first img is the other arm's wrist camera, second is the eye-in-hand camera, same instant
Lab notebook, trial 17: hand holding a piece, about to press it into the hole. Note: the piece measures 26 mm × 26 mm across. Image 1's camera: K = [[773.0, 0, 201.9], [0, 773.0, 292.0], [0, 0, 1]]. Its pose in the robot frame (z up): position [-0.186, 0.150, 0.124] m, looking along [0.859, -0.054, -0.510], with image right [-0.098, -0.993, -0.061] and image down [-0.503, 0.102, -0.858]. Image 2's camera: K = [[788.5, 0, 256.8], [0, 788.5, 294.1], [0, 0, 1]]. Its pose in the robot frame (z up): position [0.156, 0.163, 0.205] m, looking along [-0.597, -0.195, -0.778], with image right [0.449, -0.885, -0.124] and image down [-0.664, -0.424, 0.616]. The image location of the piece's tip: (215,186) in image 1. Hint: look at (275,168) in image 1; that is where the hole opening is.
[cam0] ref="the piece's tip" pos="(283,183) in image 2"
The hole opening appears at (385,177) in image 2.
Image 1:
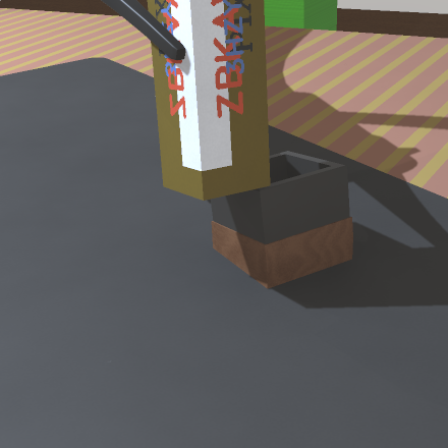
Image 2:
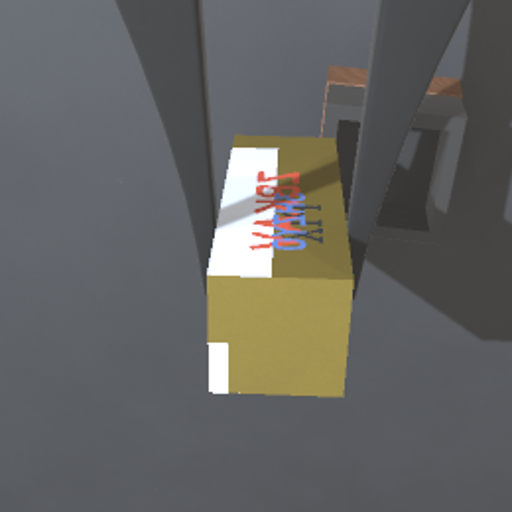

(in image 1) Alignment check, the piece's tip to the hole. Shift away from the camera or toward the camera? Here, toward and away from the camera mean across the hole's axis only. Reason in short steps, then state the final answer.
Image 1: leading end at (215,186), hole at (275,168)
Image 2: leading end at (283,183), hole at (385,177)
Let g be the gap along the axis, d the offset away from image 1's camera, and s the offset to the right in image 1
s ≈ -20.8 mm
In image 1 it looks -3.6 mm out along the axis: 0.97 g + 0.26 d + 0.01 s = -3.6
In image 2 it looks -0.8 mm out along the axis: 0.37 g - 0.69 d + 0.63 s = -0.8
Solving: g = 1.1 mm, d = -17.2 mm
Answer: away
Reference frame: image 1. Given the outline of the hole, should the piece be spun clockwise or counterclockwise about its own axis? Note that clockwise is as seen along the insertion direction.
clockwise
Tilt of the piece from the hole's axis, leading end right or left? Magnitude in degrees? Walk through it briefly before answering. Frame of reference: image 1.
Leading end at (215,186)
50 mm back along its center line: (206,29)
If it were straight, that would be at (196,30)
The difference has a component of 10.0 px right
At about 3.22 px/mm, that's 10.0 / 3.22 = 3.1 mm
Its rear end leans asin(3.1 / 50) = 4° that way, so its leading end points left
Answer: left, 4 degrees
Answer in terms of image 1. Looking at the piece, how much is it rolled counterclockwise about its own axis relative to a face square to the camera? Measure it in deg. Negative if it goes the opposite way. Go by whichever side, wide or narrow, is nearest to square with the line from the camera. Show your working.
Across its leading end, its midline runs from (182,193) to (247,179)
Square to the camera, that would run from (177,188) to (254,183)
So it's rolled about 32° counterclockwise
Answer: 32
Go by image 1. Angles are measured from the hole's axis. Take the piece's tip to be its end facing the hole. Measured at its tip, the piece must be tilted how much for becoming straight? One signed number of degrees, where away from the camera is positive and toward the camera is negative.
+2°
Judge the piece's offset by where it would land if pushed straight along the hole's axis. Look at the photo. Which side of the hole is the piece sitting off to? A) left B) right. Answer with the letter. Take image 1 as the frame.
A
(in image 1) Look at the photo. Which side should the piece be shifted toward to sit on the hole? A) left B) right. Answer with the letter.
B
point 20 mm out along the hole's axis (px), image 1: (269,112)
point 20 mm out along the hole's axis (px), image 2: (387,208)
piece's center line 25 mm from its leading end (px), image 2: (282,223)
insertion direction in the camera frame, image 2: [0.11, -0.50, 0.86]
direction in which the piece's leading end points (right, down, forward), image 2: [0.04, -0.51, 0.86]
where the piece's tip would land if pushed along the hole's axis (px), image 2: (283,181)
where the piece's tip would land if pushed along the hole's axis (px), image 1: (216,189)
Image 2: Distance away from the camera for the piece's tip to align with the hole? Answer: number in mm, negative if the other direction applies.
-3.2
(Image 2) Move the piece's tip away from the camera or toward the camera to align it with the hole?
toward
